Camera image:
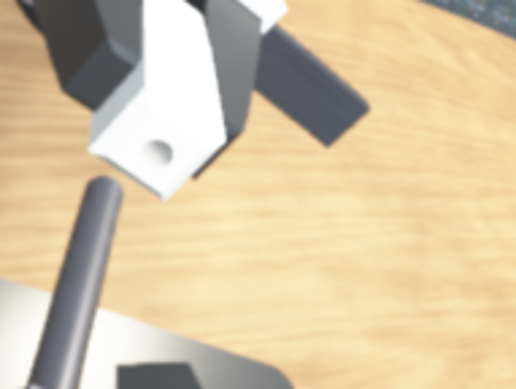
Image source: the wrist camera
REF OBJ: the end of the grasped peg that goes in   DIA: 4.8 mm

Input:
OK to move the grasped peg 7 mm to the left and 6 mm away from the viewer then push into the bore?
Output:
No. That move goes the wrong way. Tilt the grasped peg's back end 6° to the right and 4° away from the viewer, pivoting on its tip. Move the grasped peg 7 mm to the right and 6 mm away from the viewer. Then slide it straight in.
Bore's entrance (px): (156, 154)
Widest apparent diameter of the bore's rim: 37 px
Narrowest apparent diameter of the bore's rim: 31 px
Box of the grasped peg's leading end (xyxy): [84, 173, 124, 208]
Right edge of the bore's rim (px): (174, 154)
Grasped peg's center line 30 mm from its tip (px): (61, 353)
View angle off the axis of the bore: 31°
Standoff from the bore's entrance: 18 mm
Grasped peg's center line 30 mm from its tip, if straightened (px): (95, 369)
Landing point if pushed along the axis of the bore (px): (108, 118)
